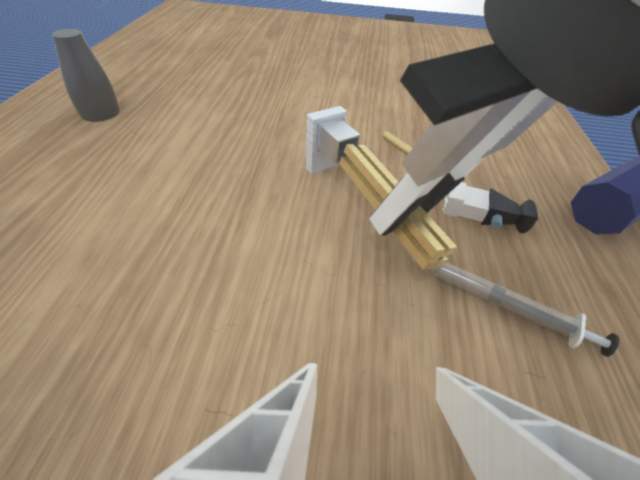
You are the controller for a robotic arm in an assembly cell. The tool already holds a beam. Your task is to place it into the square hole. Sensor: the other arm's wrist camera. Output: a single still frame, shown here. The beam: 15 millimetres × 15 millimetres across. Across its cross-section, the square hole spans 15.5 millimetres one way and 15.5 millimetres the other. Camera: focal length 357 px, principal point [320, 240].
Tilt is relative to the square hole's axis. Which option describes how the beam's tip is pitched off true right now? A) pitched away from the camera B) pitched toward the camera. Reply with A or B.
A
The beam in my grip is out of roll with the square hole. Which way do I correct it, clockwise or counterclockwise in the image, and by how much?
Counterclockwise, by 14°.
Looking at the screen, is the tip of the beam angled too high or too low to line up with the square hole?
Too high
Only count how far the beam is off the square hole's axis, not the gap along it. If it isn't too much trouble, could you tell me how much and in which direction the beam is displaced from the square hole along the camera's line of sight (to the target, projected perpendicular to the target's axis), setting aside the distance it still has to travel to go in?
2.4 mm away from the camera
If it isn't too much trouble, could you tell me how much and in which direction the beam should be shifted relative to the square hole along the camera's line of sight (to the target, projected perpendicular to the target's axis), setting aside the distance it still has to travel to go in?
2.4 mm toward the camera
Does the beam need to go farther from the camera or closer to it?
Closer to the camera, by 2.4 mm.
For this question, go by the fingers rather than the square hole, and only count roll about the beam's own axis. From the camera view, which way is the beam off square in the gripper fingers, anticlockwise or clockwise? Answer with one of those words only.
clockwise
